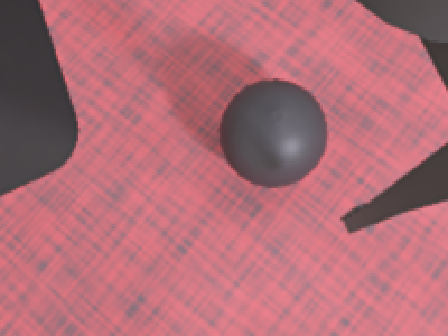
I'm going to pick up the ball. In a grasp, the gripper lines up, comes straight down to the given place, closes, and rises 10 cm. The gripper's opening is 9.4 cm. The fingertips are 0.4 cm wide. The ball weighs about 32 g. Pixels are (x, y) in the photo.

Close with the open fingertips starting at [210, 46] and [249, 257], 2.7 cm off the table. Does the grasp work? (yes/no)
no
